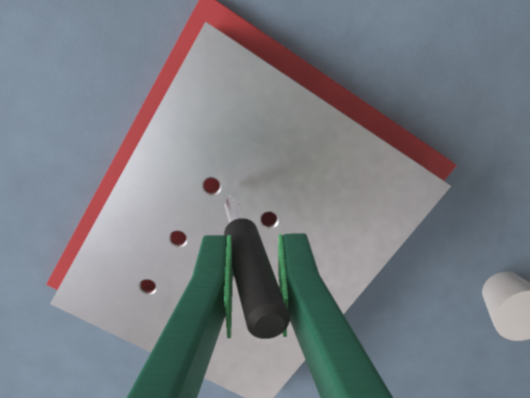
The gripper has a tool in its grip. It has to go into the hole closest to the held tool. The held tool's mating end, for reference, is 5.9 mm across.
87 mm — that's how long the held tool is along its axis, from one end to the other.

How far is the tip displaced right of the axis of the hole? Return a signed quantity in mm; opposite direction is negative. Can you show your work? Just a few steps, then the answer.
Tip at (229, 195), hole at (211, 186)
Gap along the axis ≈ 8.0 mm
Pushed straight in, it lands at (229, 189)
Its miss has a component of 18.6 px right
Scale that way ≈ 2.36 px/mm
Offset = 18.6 / 2.36 = 7.9 mm
Answer: 7.9

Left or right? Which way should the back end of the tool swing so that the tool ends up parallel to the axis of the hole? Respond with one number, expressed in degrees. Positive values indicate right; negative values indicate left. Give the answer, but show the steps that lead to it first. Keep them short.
Tip at (229, 195)
50 mm back along its center line: (248, 257)
If it were straight, that would be at (224, 250)
The difference has a component of 25.3 px right
At about 3.02 px/mm, that's 25.3 / 3.02 = 8.4 mm
Its back end leans asin(8.4 / 50) = 10° that way, so its tip points left
Answer: -10

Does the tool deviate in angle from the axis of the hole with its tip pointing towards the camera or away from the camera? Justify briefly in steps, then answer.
Tip at (229, 195)
50 mm back along its center line: (248, 257)
If it were straight, that would be at (224, 250)
The difference has a component of 4.6 px away from the camera
At about 2.69 px/mm, that's 4.6 / 2.69 = 1.7 mm
Its back end leans asin(1.7 / 50) = 2° that way, so its tip points towards the camera
Answer: towards
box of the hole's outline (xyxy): [202, 178, 219, 194]
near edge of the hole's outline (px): (212, 178)
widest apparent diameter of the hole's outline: 17 px
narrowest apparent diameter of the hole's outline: 16 px
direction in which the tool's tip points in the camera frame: [-0.17, -0.49, 0.86]
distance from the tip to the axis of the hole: 7.9 mm
